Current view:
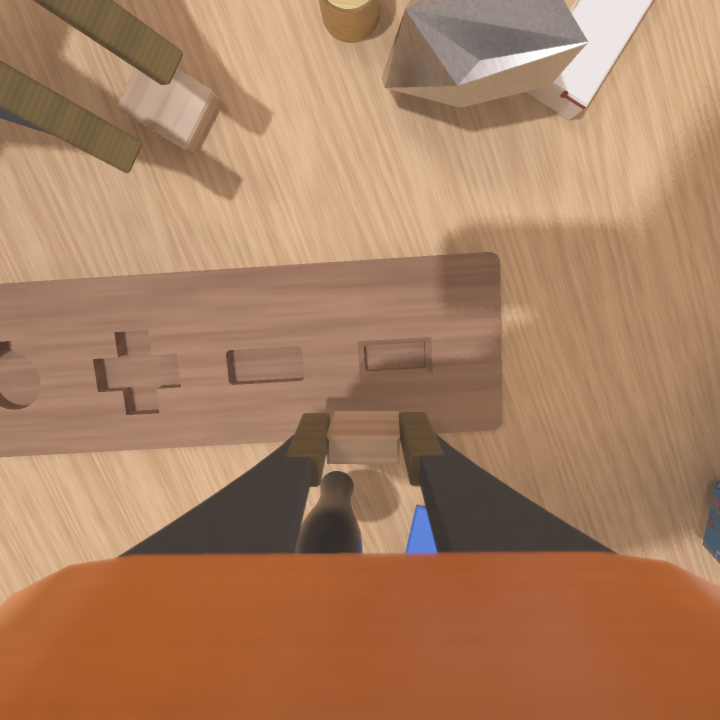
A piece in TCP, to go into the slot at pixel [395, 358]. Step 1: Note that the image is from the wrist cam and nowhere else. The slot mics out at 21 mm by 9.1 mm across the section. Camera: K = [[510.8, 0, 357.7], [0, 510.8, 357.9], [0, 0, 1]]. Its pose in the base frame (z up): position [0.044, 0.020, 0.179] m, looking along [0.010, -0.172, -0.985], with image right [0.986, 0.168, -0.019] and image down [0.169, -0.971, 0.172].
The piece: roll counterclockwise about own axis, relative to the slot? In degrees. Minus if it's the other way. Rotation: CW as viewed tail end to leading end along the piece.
-3
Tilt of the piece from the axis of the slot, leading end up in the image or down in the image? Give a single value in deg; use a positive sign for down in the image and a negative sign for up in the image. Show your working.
Leading end at (366, 422)
20 mm back along its center line: (363, 444)
If it were straight, that would be at (366, 443)
The difference has a component of 1.0 px down in the image
At about 3.39 px/mm, that's 1.0 / 3.39 = 0.3 mm
Its tail end leans asin(0.3 / 20) = 1° that way, so its leading end points up in the image
Answer: -1
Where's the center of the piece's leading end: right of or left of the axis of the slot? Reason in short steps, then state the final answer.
Leading end at (366, 422), slot at (395, 358)
Gap along the axis ≈ 13.8 mm
Pushed straight in, it lands at (366, 410)
Its miss has a component of 28.0 px left
Scale that way ≈ 2.91 px/mm
Offset = 28.0 / 2.91 = 9.6 mm
Answer: left
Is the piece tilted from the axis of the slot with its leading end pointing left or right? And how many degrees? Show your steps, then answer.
Leading end at (366, 422)
20 mm back along its center line: (363, 444)
If it were straight, that would be at (366, 443)
The difference has a component of 2.8 px left
At about 3.55 px/mm, that's 2.8 / 3.55 = 0.8 mm
Its tail end leans asin(0.8 / 20) = 2° that way, so its leading end points right
Answer: right, 2 degrees
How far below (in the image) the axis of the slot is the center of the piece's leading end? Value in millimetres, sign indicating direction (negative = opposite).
+18.7
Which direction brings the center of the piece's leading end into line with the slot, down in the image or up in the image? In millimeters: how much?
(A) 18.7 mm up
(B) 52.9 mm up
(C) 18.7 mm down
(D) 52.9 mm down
A
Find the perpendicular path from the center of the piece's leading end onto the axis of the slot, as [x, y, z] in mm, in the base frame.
[6.4, 20.0, 0.0]
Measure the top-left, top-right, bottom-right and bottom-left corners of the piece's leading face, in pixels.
(337, 412), (395, 412), (395, 432), (338, 432)
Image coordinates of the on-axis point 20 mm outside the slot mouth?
(398, 369)
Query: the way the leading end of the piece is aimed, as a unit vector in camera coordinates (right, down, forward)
[0.06, -0.19, 0.98]
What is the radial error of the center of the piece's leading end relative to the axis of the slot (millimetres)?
21.0 mm
